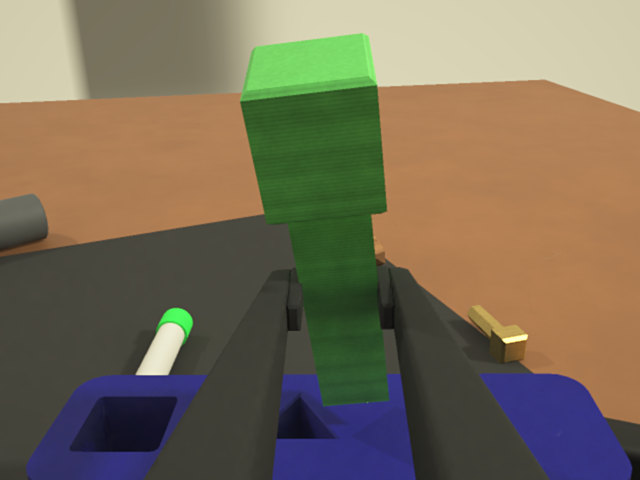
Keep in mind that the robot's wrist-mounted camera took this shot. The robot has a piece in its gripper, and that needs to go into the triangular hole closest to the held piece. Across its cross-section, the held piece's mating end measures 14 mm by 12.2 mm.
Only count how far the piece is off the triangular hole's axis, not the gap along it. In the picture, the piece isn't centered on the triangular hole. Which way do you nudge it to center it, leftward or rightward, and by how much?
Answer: Leftward, 12.9 mm
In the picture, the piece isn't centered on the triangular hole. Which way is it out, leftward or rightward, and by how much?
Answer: Rightward, 12.9 mm
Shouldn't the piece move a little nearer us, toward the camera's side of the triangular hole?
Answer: Yes
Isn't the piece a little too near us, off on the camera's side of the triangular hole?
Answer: No
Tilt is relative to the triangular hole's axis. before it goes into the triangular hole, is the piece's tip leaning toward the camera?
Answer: no
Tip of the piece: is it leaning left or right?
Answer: Right.
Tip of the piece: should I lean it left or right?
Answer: Left.
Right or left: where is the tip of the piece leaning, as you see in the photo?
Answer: right
